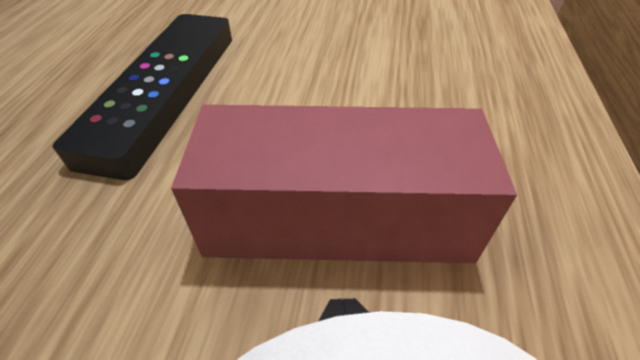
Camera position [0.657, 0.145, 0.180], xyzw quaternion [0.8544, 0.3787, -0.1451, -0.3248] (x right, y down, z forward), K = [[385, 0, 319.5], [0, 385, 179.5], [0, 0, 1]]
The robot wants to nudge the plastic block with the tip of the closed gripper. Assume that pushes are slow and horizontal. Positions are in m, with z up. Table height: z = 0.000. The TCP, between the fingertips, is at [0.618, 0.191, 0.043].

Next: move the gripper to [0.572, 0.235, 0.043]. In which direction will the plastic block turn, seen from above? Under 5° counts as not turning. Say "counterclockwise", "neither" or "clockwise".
neither

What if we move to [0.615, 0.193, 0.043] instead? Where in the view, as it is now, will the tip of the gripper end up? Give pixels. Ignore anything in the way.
[339, 295]

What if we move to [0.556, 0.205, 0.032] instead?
[273, 204]

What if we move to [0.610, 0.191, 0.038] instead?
[327, 294]
